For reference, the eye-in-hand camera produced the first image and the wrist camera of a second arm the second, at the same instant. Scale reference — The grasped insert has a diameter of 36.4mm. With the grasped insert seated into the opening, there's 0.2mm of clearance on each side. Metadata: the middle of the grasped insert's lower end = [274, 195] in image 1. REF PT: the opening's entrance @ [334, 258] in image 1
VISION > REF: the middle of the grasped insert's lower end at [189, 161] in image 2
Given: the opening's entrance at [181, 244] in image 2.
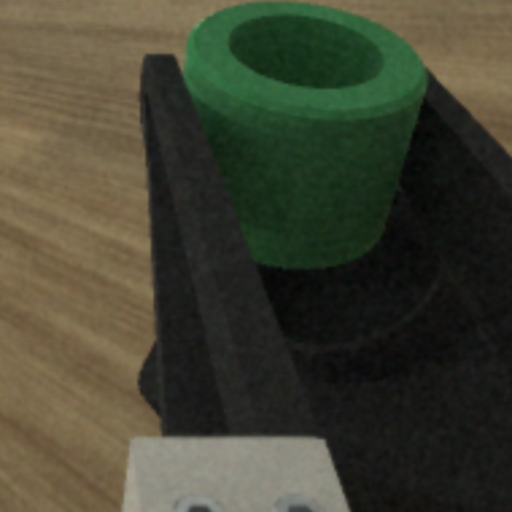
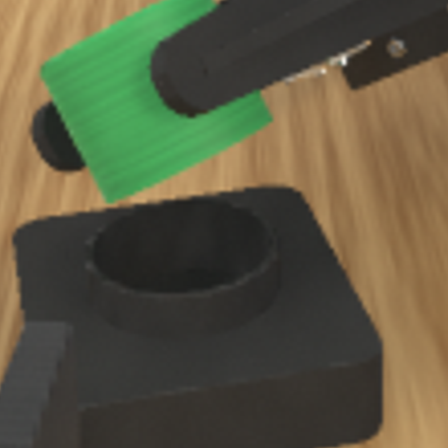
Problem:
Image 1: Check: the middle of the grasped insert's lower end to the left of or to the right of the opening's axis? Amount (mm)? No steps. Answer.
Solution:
3.7 mm left
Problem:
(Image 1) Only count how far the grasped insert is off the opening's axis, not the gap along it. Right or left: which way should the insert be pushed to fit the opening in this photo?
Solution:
It should be pushed to the right.
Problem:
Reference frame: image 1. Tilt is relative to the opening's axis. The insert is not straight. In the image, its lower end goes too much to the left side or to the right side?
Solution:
left
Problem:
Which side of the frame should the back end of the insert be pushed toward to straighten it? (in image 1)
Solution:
Left
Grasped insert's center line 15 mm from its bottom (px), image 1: [288, 124]
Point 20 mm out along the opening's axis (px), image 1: [293, 185]
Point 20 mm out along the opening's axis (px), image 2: [174, 156]
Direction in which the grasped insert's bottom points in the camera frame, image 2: [0.45, 0.89, 0.11]
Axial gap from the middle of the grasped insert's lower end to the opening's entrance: 19.9 mm
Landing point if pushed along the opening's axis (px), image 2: [196, 249]
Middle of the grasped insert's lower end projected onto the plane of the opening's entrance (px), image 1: [315, 266]
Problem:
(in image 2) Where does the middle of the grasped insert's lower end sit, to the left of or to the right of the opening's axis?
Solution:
Right
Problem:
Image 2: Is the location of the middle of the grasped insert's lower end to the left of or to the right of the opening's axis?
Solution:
Right
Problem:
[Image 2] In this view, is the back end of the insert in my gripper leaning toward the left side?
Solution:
Yes
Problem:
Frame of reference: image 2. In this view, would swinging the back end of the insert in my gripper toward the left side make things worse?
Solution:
Yes
